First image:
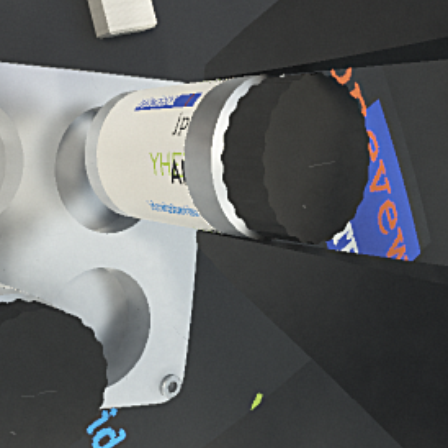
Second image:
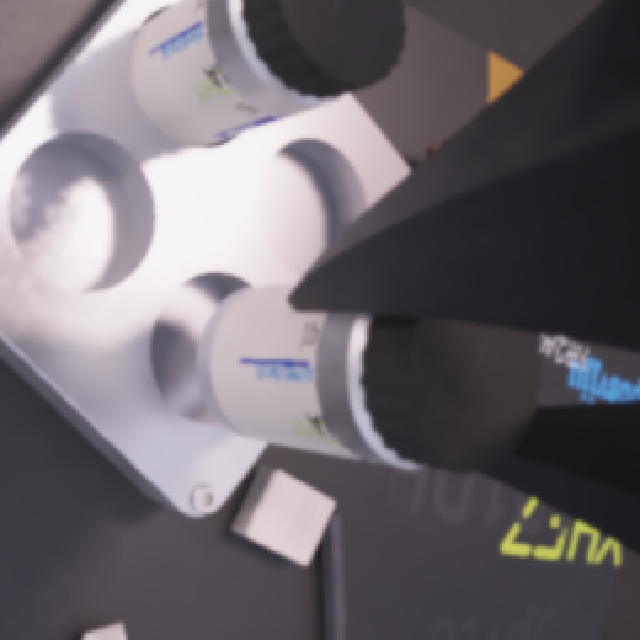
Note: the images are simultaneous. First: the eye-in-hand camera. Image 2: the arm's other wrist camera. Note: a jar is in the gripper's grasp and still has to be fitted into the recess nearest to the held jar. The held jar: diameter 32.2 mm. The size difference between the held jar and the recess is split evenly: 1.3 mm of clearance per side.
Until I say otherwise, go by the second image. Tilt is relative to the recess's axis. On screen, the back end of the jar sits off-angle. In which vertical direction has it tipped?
Up

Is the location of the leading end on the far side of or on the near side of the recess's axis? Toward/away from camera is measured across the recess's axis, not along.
Far side

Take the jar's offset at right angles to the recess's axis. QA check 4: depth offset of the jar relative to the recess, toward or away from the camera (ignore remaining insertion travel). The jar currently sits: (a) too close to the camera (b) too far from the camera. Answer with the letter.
b

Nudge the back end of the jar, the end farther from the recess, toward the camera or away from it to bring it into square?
Away from it

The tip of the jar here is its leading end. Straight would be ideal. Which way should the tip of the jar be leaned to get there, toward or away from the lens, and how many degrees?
Toward the lens, 3°
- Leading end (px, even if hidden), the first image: [134, 153]
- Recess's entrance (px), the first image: [110, 169]
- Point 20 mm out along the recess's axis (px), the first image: [149, 167]
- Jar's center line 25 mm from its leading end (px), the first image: [189, 155]
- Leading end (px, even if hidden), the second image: [256, 362]
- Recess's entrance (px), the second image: [216, 348]
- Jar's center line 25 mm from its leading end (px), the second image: [322, 364]
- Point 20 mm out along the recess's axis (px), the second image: [265, 352]
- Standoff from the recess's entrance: 12 mm
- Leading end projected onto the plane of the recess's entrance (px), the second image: [226, 359]
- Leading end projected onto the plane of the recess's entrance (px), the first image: [110, 155]

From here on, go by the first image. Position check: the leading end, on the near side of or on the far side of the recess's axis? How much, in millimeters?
0 mm

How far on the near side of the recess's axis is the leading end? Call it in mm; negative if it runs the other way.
0
